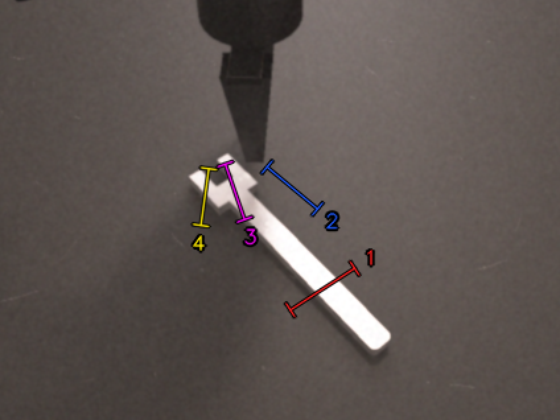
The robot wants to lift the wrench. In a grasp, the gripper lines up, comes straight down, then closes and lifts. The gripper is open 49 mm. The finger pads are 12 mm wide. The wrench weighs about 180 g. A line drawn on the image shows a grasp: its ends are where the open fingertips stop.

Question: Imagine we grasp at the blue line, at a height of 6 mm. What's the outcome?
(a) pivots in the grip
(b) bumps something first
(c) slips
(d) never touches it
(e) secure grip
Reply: d
